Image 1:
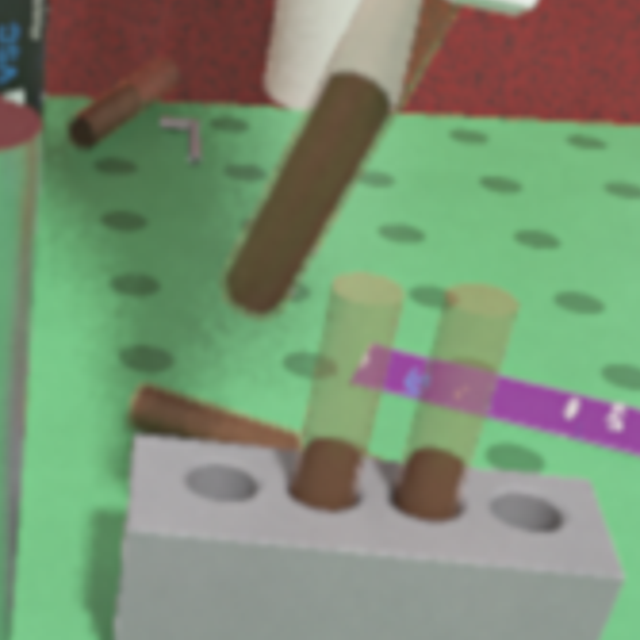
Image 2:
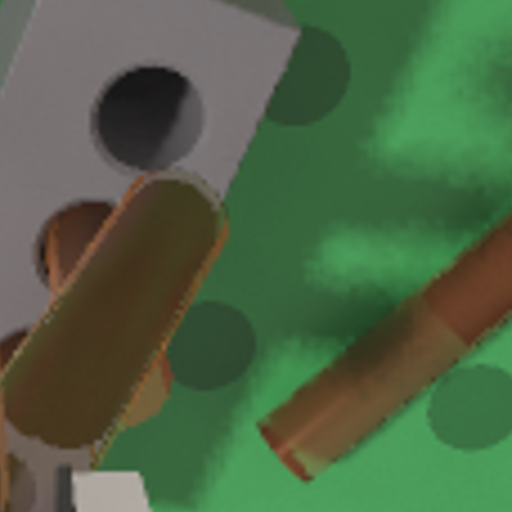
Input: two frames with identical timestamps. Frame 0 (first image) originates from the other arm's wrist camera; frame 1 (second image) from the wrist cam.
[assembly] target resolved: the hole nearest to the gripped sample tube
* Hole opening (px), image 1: (222, 479)
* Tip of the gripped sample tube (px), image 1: (250, 296)
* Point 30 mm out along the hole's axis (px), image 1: (246, 330)
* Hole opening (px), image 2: (151, 121)
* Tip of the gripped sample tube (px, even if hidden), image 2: (177, 215)
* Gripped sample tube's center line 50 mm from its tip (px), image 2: (24, 458)
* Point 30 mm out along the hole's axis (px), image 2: (177, 201)
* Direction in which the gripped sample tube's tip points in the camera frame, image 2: [0.37, -0.52, 0.77]
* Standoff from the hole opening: 36.6 mm
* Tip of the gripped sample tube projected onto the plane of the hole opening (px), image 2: (145, 115)
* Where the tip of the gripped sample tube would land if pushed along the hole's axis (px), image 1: (220, 481)

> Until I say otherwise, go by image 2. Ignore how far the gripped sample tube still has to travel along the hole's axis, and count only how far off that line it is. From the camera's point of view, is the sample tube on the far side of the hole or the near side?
The near side

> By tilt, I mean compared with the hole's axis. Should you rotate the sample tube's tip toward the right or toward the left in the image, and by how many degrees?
Toward the left, 23°

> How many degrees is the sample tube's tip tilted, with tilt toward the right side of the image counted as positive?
23°

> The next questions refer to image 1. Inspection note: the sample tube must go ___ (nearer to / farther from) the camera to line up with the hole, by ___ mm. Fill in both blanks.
Farther from, 1.0 mm
